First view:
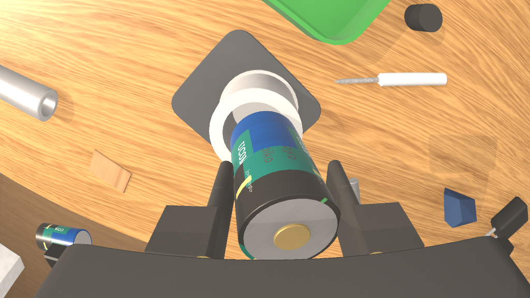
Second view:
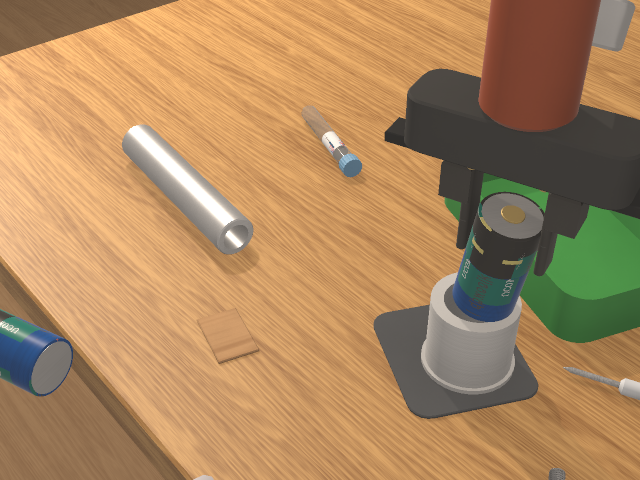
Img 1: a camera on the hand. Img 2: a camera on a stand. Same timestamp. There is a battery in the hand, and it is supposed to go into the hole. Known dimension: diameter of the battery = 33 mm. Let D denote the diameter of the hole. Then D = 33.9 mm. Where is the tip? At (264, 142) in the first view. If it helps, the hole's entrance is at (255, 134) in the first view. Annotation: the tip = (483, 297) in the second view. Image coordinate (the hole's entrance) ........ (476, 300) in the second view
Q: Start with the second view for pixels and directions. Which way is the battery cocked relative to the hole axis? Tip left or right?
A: Left
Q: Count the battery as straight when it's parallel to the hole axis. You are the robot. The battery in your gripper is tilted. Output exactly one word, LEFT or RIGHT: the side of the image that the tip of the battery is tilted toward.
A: LEFT
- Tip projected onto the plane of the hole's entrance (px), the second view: (482, 305)
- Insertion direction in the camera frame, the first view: [0.01, -0.43, 0.90]
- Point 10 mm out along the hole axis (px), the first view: (254, 142)
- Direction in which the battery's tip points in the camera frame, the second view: [-0.10, 0.68, 0.73]
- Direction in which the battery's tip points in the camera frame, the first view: [-0.14, -0.49, 0.86]
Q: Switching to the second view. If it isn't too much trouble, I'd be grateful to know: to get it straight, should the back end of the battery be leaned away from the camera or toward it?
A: Away
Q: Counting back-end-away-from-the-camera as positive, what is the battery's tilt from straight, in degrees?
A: -7 degrees
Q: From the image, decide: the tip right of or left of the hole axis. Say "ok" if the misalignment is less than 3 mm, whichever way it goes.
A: Right
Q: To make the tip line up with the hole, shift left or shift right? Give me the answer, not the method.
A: Left
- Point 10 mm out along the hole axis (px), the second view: (478, 286)
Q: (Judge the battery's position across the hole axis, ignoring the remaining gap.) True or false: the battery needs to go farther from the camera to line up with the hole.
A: True
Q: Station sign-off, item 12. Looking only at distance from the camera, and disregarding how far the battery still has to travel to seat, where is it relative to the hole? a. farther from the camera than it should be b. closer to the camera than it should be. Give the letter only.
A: b
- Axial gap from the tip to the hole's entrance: 6 mm
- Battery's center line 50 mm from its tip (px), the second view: (507, 231)
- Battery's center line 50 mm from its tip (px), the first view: (284, 211)
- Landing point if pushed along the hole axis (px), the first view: (264, 137)
